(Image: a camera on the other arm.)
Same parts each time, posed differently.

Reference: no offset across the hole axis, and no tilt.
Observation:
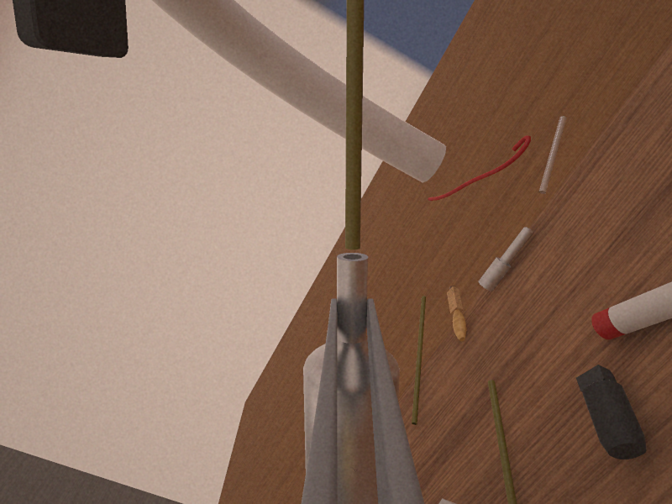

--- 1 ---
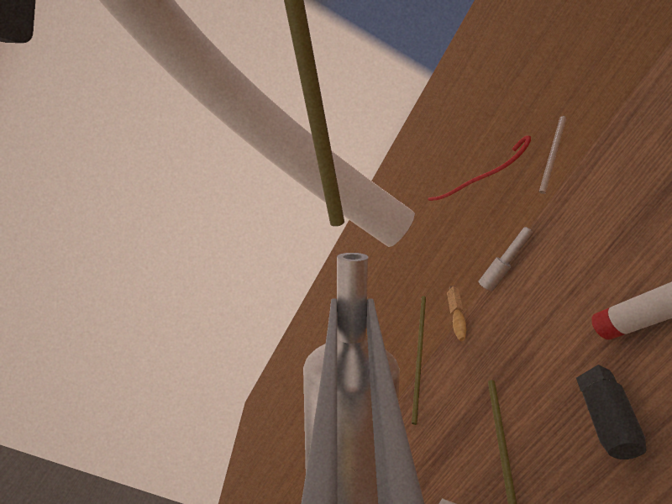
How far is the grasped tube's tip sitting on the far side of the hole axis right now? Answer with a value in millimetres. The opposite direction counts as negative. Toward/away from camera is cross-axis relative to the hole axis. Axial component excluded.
7
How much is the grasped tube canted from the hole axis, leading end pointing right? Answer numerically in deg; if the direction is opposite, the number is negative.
9
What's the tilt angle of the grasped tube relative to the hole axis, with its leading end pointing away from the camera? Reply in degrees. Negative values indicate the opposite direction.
19
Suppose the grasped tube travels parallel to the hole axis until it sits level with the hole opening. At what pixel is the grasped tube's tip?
(337, 251)
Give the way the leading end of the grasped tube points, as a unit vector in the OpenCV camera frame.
[0.17, 0.82, 0.55]

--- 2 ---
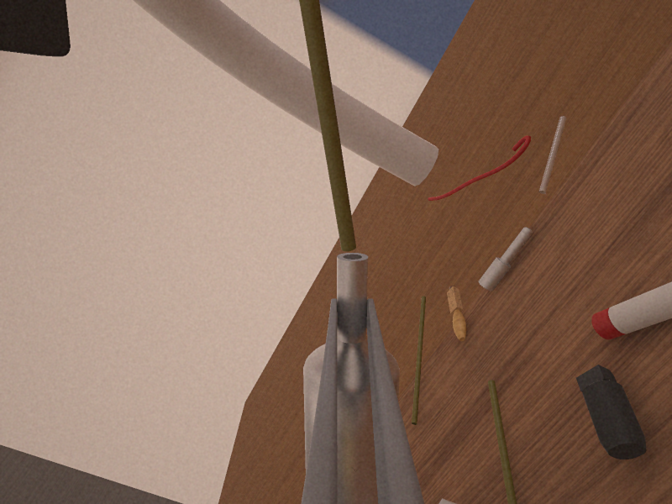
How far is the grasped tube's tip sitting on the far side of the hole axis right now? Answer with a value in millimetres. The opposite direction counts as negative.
-1
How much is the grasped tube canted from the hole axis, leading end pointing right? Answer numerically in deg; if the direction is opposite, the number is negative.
8
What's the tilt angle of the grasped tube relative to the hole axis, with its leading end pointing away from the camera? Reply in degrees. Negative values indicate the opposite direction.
13
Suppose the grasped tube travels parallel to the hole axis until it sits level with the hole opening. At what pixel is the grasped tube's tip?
(348, 257)
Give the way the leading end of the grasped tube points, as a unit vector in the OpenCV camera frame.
[0.15, 0.87, 0.46]
